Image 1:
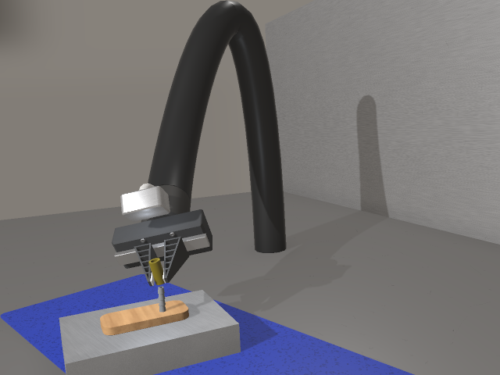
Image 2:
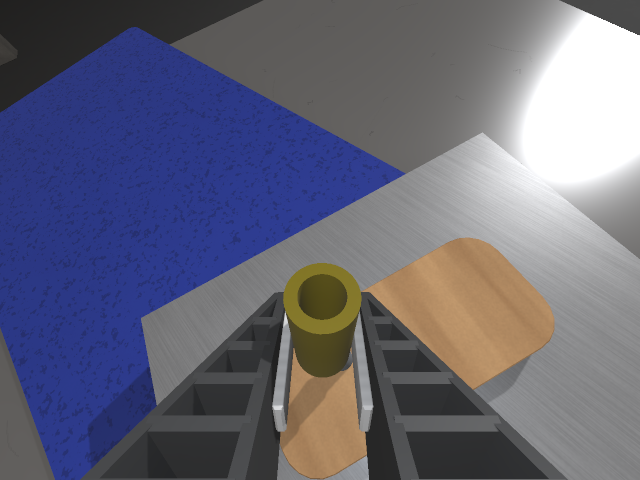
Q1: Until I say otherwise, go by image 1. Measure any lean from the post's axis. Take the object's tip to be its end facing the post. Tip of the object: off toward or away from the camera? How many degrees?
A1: Away, 6°
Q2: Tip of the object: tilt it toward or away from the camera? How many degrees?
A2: Toward, 6°
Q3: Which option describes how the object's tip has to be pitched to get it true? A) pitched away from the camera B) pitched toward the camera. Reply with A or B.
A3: B
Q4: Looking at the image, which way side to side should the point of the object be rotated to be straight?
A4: Left
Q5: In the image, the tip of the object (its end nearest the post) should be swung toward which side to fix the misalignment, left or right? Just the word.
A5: left
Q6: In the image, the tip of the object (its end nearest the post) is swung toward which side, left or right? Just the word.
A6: right
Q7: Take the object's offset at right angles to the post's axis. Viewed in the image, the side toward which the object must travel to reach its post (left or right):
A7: Left
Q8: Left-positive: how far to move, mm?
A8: 0.8 mm
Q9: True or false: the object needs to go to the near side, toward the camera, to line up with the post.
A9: True
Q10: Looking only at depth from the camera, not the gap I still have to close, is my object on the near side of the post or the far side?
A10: It's on the far side.
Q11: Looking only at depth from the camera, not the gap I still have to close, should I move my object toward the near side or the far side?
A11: Toward the near side.
